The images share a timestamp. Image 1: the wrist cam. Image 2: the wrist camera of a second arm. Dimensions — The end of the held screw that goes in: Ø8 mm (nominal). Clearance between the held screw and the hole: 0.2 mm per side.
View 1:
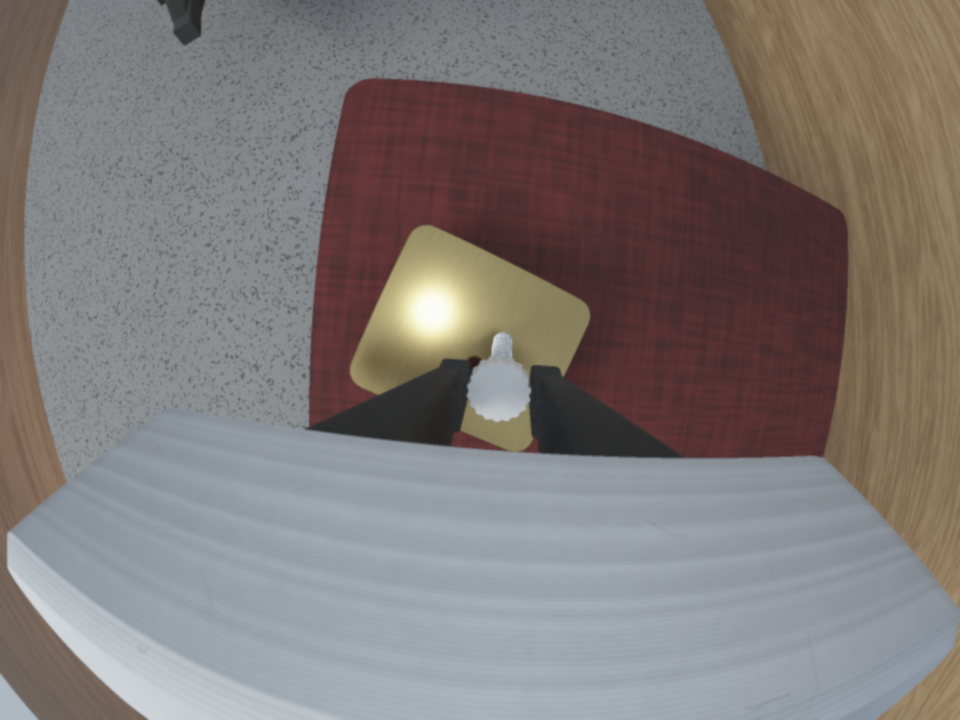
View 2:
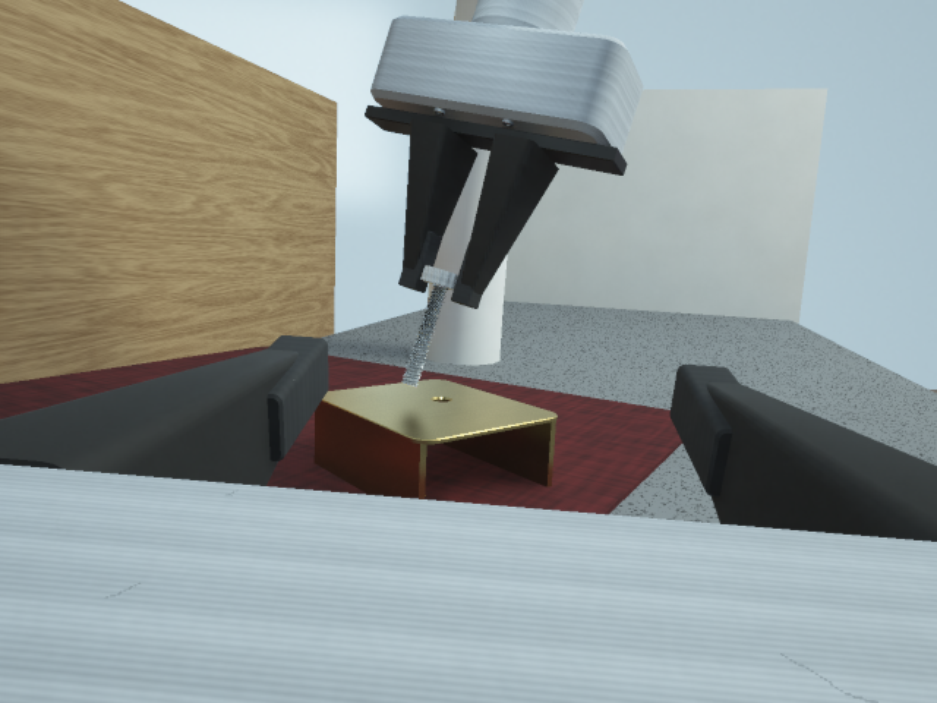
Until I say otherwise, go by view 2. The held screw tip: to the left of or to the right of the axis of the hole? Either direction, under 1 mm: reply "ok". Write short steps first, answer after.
Leading end at [409, 385], hole at [441, 399]
Gap along the axis ≈ 7.4 mm
Pushed straight in, it lands at [408, 400]
Its miss has a component of 32.7 px to the left
Scale that way ≈ 2.16 px/mm
Offset = 32.7 / 2.16 = 15.1 mm
Final answer: Left
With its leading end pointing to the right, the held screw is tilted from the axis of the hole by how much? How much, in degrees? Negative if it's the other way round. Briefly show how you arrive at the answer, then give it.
Leading end at [409, 385]
50 mm back along its center line: [442, 280]
If it were straight, that would be at [412, 275]
The difference has a component of 29.8 px to the right
At about 2.23 px/mm, that's 29.8 / 2.23 = 13.4 mm
Its back end leans asin(13.4 / 50) = 16° that way, so its leading end points to the left
Final answer: -16
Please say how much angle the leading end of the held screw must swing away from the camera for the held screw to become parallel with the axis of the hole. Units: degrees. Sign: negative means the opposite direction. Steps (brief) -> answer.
If it were straight, the held screw would be seen about 78° from end-on
It's seen about 84° from end-on
Its back end leans 84 - 78 = 6° further from the camera, so its leading end points nearer to the camera
Final answer: +6
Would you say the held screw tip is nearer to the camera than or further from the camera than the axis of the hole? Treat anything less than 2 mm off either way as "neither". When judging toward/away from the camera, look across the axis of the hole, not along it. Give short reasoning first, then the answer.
Leading end at [409, 385], hole at [441, 399]
Gap along the axis ≈ 7.4 mm
Pushed straight in, it lands at [408, 400]
Its miss has a component of 2.7 px nearer to the camera
Scale that way ≈ 0.5 px/mm
Offset = 2.7 / 0.5 = 5.4 mm
Final answer: Nearer
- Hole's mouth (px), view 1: [475, 366]
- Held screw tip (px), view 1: [502, 340]
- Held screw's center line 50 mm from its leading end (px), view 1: [499, 387]
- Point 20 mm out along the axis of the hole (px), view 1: [480, 373]
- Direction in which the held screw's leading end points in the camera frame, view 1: [0.07, -0.34, 0.94]
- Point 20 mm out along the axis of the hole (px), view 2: [443, 357]
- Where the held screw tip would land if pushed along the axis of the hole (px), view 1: [499, 339]
